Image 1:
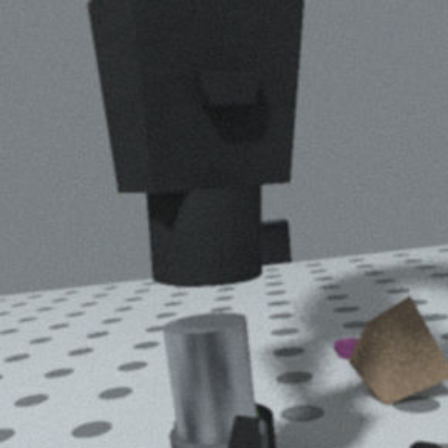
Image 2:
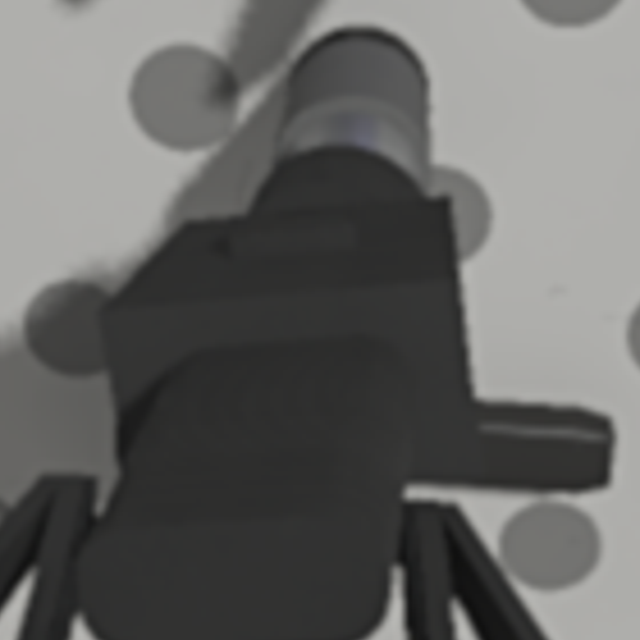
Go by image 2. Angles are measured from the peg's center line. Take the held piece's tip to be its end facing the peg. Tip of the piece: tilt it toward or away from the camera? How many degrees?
Toward, 3°
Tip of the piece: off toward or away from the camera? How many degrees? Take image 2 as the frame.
Away, 3°
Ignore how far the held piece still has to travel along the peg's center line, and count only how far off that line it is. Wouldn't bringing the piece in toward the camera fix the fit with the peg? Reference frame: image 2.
No
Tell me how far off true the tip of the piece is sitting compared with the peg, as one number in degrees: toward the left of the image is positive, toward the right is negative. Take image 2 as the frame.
-4°
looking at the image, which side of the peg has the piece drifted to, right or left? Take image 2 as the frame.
left
